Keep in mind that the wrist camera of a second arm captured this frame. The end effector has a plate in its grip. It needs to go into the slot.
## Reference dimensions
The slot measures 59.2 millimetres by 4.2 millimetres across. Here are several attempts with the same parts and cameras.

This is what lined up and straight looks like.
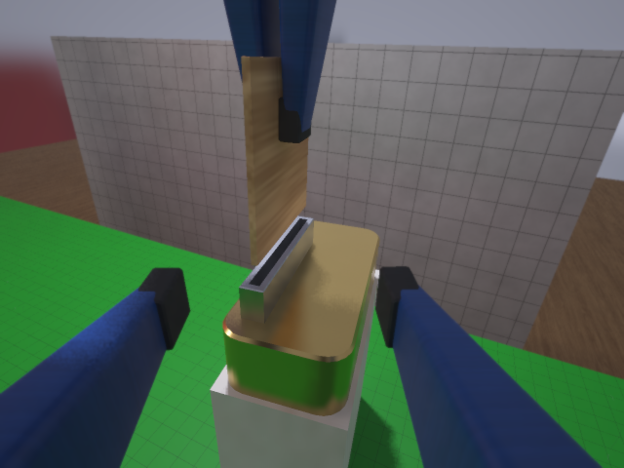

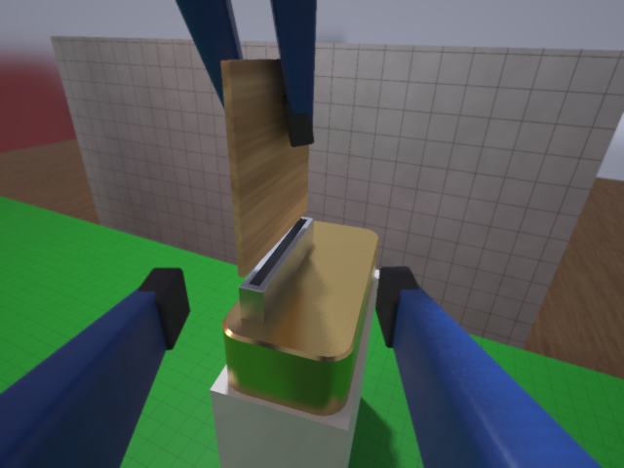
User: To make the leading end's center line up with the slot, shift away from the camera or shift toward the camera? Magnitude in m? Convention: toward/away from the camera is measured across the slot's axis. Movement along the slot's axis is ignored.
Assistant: Away, 0.006 m
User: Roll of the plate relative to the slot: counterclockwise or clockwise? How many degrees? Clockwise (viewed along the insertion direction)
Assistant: Clockwise, 4 degrees
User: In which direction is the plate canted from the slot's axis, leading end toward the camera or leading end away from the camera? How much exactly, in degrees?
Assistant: Away, 1 degree
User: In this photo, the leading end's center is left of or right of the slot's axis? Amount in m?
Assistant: Left, 0.002 m
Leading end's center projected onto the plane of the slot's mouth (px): [278, 253]

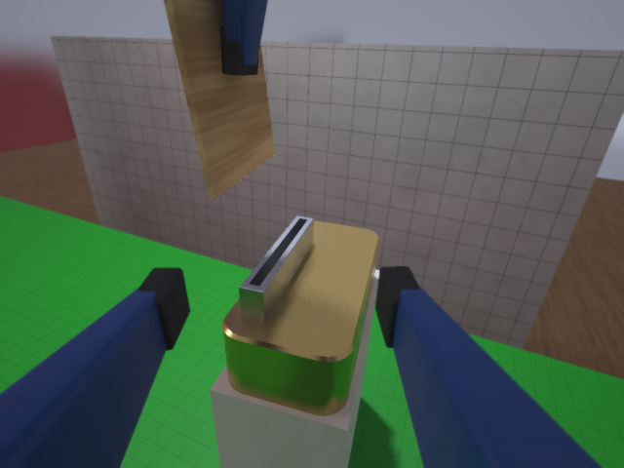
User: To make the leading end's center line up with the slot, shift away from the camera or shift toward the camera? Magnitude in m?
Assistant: Toward, 0.014 m
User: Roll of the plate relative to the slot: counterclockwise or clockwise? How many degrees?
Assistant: 0 degrees
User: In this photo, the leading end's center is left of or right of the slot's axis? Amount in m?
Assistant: Left, 0.014 m
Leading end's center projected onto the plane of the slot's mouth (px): [250, 231]

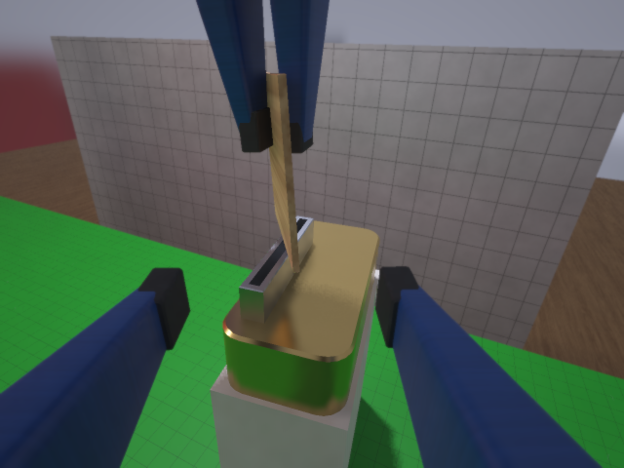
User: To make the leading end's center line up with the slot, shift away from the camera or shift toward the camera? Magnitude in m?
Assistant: Toward, 0.003 m
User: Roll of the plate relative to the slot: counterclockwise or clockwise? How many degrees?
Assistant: Counterclockwise, 28 degrees
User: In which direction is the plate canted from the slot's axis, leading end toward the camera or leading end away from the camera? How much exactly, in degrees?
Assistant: Toward, 2 degrees
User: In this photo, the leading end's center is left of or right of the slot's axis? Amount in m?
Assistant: Right, 0.001 m
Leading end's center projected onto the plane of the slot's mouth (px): [285, 243]

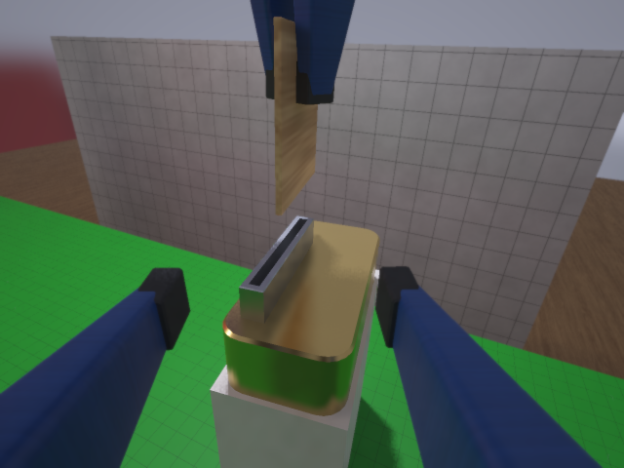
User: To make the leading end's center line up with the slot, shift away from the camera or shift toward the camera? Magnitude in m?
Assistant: Toward, 0.019 m
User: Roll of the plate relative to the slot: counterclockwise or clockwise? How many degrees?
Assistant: Counterclockwise, 3 degrees
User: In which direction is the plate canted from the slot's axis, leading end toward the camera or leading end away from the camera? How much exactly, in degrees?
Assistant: 0 degrees
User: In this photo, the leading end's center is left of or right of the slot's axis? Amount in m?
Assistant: Right, 0.006 m
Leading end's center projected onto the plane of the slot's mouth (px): [297, 226]

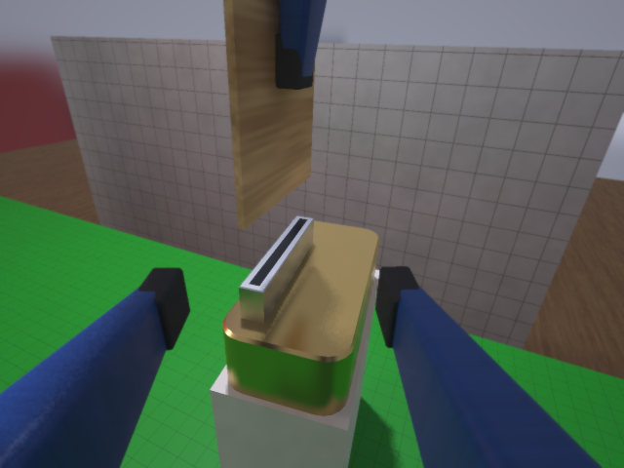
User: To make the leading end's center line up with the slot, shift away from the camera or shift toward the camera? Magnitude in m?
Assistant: Away, 0.008 m
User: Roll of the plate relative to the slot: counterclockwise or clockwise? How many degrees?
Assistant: Clockwise, 4 degrees
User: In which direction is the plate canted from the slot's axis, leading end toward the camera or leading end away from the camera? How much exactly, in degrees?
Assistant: 0 degrees
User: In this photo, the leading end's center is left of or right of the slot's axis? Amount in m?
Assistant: Left, 0.001 m
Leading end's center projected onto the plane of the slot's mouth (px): [280, 256]

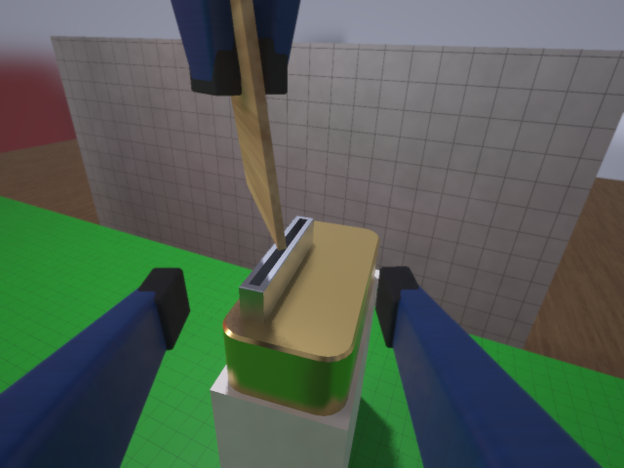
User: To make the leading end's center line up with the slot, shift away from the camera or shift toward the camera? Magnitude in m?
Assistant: Away, 0.017 m
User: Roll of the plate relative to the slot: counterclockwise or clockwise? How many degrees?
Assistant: Counterclockwise, 34 degrees
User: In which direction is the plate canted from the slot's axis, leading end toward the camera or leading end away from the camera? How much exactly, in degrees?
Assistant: Away, 1 degree
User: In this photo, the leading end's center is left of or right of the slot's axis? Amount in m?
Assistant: Left, 0.008 m
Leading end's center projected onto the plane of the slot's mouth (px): [264, 268]
